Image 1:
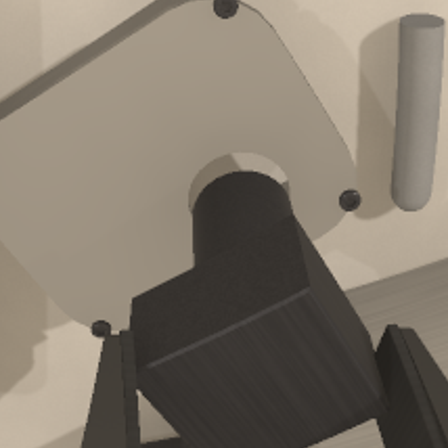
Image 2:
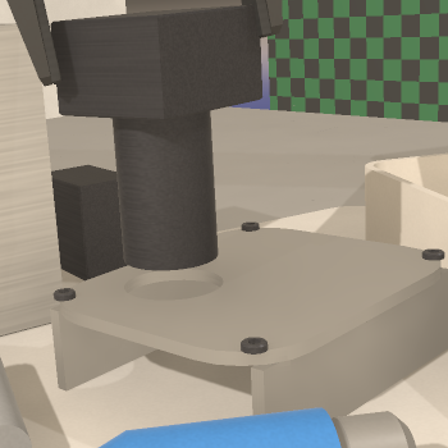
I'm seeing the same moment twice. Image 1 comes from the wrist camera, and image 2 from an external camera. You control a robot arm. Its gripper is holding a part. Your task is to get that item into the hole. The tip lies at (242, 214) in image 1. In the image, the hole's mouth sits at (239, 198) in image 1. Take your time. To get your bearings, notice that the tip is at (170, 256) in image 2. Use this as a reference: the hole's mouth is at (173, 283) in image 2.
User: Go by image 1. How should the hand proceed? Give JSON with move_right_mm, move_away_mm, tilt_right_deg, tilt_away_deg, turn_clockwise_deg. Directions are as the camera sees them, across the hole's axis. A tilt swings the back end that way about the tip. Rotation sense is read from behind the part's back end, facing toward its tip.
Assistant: {"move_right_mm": -0.1, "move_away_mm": -0.2, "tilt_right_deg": 0, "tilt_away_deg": 0, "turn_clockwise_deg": 0}

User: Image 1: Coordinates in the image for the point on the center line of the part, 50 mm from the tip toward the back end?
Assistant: (260, 373)

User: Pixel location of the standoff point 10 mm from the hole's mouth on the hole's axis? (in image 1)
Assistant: (242, 222)

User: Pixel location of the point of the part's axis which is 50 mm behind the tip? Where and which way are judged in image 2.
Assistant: (156, 40)

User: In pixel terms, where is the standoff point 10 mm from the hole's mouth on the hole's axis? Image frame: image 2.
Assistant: (170, 243)

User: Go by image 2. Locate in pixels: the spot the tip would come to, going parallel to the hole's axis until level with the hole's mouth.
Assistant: (172, 283)

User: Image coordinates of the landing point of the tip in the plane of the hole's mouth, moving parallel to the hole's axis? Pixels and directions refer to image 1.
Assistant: (239, 199)
